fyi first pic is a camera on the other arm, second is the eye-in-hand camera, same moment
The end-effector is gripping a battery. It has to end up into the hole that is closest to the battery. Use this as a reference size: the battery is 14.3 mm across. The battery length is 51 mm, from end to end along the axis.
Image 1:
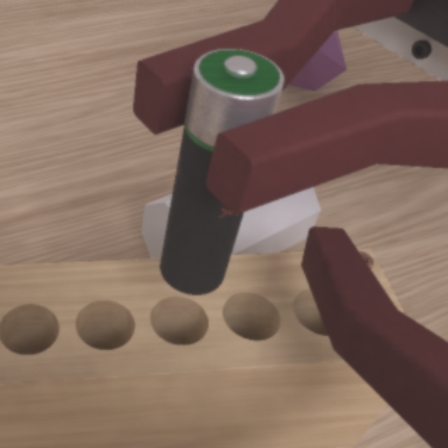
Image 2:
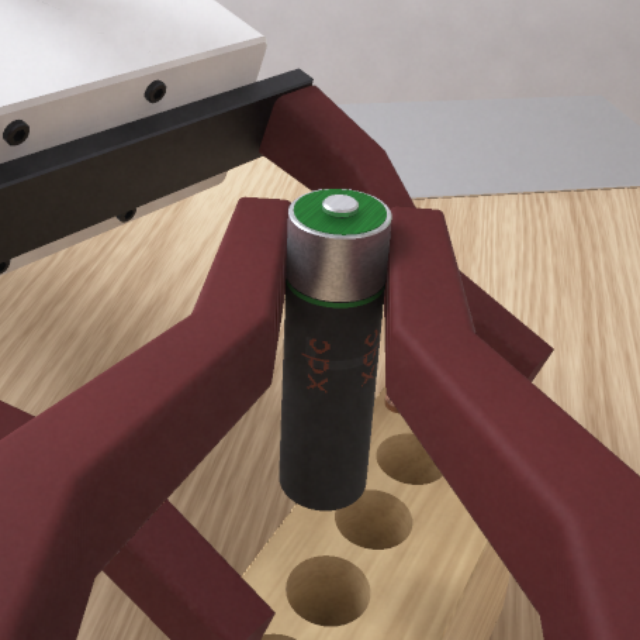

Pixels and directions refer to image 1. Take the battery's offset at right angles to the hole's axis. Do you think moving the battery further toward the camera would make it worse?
Yes
